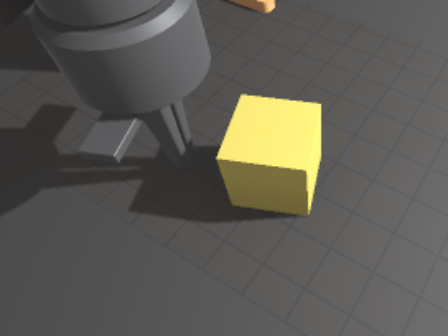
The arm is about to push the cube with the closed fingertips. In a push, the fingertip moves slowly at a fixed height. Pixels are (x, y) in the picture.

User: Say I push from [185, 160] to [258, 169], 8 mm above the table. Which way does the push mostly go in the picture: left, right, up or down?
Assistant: right

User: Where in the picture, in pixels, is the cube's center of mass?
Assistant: [275, 156]

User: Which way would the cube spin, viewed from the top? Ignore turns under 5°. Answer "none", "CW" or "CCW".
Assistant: none
